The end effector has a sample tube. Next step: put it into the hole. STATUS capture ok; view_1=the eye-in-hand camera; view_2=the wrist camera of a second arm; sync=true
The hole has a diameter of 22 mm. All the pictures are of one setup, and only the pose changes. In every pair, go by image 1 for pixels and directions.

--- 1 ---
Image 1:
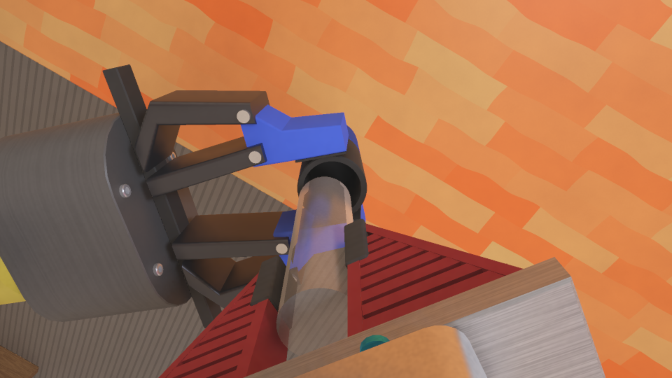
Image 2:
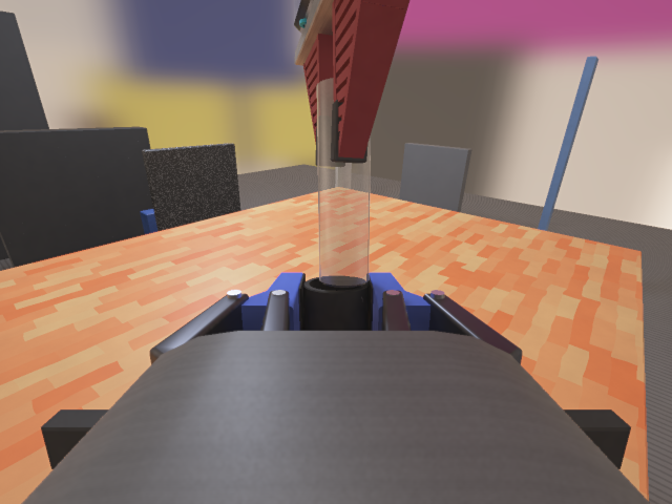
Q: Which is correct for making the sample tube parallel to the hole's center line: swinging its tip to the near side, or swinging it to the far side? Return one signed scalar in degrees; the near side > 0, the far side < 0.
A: 0
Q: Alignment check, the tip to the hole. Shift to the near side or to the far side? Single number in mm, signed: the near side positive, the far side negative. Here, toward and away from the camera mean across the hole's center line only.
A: +4
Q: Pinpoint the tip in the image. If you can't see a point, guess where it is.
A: x=324, y=200
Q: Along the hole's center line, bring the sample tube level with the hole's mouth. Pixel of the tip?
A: x=324, y=198
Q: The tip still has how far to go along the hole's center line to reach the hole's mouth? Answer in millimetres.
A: 2 mm

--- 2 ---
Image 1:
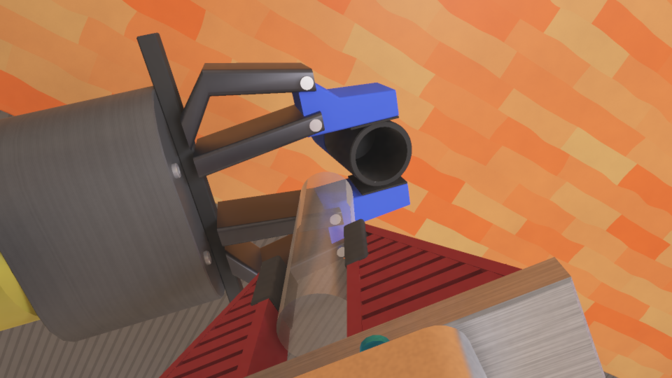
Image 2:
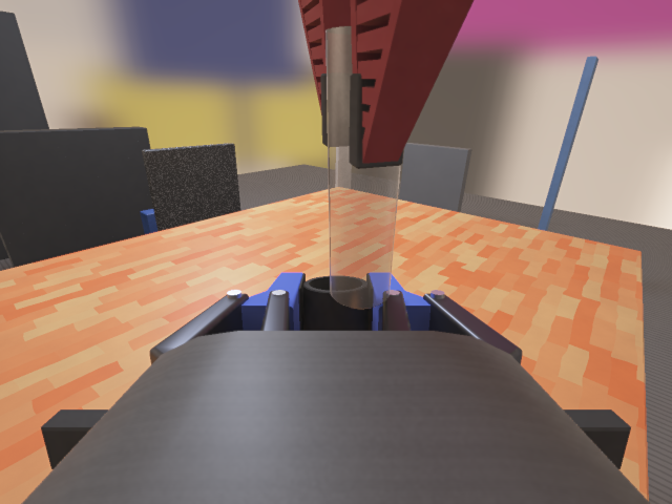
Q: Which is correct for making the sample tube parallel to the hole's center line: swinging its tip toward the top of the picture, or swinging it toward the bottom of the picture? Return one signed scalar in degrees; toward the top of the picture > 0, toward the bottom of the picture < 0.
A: -4
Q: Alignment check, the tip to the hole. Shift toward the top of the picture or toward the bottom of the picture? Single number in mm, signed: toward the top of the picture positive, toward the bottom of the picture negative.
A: +13
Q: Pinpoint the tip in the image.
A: x=326, y=195
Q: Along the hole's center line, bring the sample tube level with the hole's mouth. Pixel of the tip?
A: x=323, y=191
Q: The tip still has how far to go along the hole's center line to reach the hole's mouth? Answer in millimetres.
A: 4 mm

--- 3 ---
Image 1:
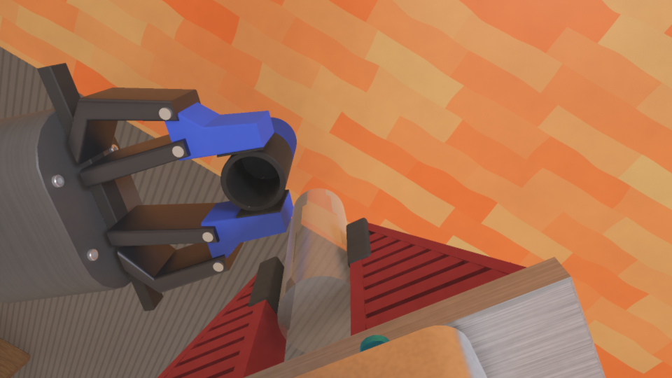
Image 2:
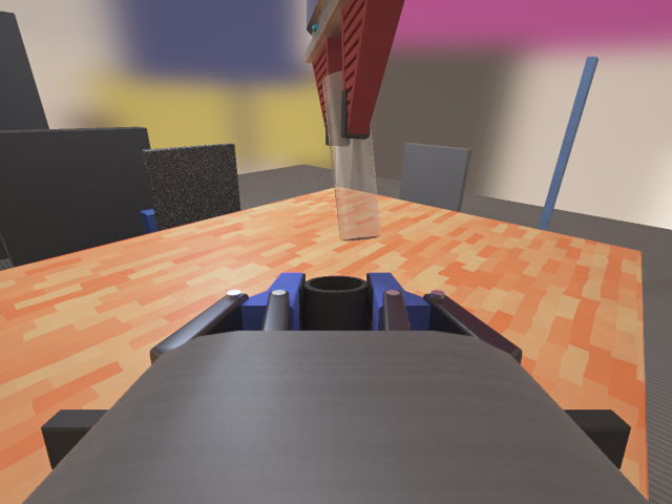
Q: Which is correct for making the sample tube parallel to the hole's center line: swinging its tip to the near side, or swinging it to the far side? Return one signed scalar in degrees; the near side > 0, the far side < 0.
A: +7
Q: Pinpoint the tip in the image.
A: x=318, y=212
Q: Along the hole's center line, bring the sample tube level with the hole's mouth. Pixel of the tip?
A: x=319, y=197
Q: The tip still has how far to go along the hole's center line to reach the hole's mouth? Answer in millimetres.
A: 15 mm
